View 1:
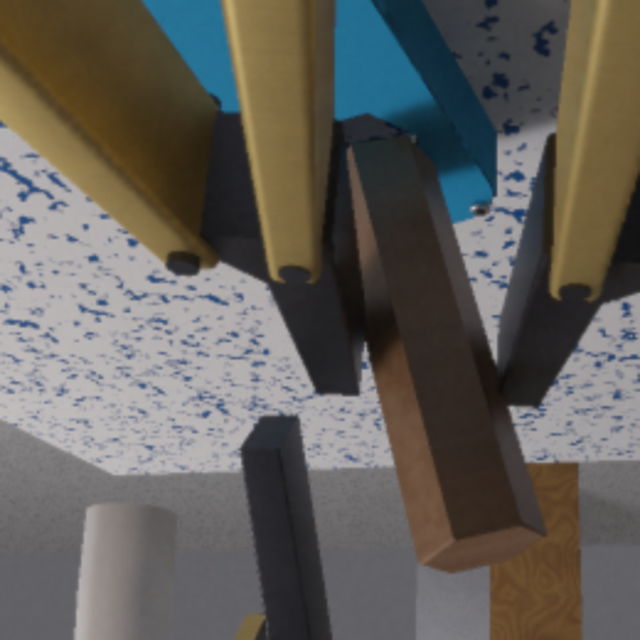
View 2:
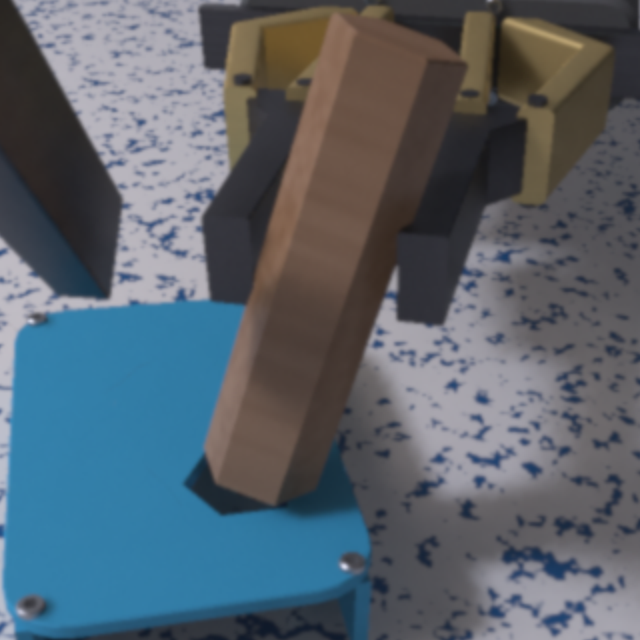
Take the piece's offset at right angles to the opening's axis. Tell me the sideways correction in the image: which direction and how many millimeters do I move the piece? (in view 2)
Left, 2.7 mm
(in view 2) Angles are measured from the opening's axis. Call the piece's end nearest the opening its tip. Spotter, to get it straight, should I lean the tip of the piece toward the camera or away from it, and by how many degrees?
Away from the camera, 4°
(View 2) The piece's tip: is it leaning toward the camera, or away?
toward
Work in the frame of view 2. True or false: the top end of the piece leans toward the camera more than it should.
False
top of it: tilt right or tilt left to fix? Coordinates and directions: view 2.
left
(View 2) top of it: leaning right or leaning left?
right
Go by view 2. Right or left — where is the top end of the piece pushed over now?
It is pushed over to the right.
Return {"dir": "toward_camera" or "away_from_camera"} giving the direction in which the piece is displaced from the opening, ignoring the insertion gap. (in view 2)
{"dir": "toward_camera"}
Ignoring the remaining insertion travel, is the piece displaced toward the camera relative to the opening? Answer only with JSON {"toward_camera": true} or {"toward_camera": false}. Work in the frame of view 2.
{"toward_camera": true}
